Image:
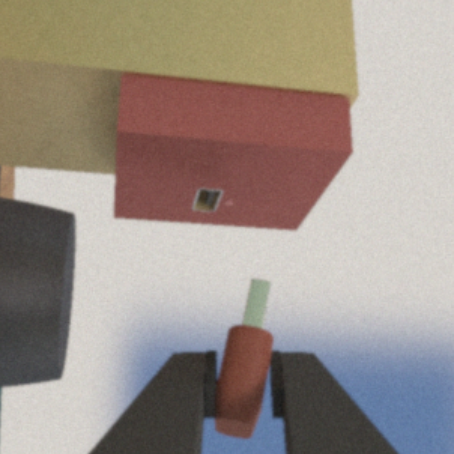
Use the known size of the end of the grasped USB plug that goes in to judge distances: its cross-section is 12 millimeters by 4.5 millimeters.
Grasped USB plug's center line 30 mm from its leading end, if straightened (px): (261, 428)
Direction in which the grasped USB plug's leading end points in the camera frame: [0.19, -0.84, 0.50]
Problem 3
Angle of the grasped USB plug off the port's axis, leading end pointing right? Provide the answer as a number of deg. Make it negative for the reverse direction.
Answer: 11
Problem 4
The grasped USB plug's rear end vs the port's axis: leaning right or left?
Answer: Left
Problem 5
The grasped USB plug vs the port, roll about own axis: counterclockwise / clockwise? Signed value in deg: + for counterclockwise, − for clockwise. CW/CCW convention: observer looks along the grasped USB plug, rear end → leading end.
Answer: 11
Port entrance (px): (207, 200)
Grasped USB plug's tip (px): (260, 290)
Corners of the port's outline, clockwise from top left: (199, 189), (221, 190), (213, 211), (193, 209)
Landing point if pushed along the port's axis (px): (259, 193)
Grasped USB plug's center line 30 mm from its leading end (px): (234, 422)
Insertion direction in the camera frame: [0.00, -0.92, 0.38]
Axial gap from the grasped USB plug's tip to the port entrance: 24.2 mm
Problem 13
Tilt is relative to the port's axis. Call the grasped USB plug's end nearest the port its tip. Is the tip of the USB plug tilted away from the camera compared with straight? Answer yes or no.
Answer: yes
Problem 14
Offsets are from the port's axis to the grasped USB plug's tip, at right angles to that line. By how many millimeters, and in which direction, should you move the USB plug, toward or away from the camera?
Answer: 4.7 mm away from the camera
